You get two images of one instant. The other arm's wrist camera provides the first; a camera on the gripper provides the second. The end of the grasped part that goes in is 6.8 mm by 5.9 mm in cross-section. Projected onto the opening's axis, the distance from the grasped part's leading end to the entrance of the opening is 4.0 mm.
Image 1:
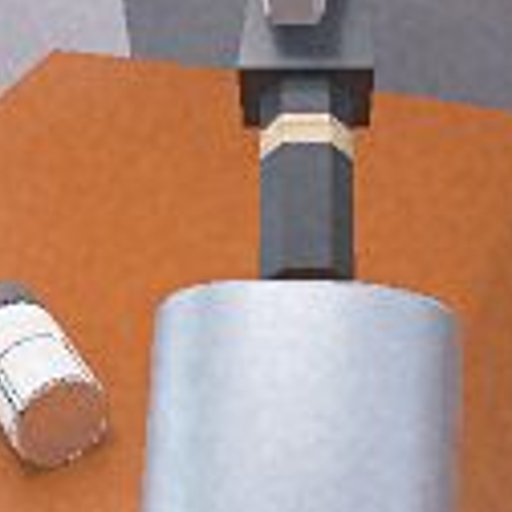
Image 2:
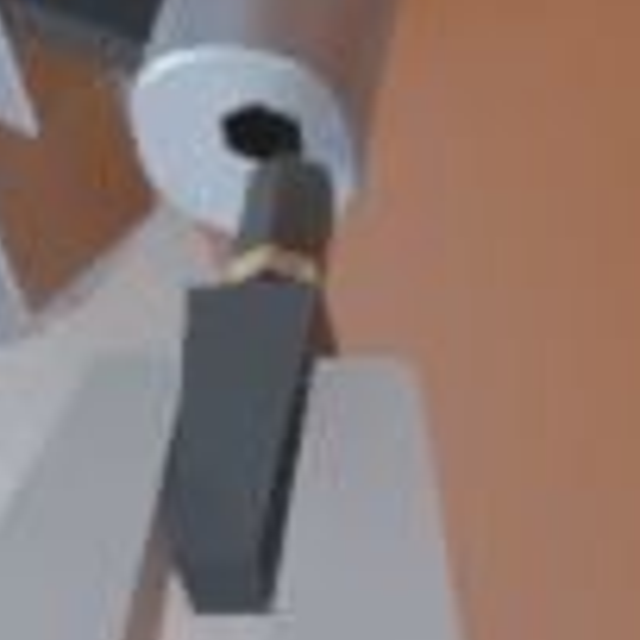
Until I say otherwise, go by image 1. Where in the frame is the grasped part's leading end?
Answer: (306, 283)
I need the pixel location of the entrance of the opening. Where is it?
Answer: (286, 324)
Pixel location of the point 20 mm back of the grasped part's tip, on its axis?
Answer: (305, 43)
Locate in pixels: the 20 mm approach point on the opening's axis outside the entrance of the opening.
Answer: (300, 62)
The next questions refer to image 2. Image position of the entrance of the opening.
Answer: (262, 135)
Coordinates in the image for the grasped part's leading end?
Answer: (293, 184)
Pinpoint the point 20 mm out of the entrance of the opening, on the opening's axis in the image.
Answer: (207, 339)
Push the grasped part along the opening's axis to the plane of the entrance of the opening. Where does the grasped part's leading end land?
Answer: (303, 146)
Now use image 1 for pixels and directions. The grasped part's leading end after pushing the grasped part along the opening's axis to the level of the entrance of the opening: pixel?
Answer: (304, 337)
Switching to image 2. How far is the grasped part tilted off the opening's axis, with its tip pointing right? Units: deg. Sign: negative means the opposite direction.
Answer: -2.4
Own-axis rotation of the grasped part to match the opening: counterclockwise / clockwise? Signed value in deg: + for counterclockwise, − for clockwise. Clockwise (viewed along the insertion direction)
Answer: -4.3
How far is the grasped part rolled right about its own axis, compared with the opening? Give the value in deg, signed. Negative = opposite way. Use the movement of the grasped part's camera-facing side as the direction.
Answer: -4.3
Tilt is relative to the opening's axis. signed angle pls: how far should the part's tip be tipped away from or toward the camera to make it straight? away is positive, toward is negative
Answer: -4.2°
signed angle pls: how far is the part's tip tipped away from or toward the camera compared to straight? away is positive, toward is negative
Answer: +4.2°
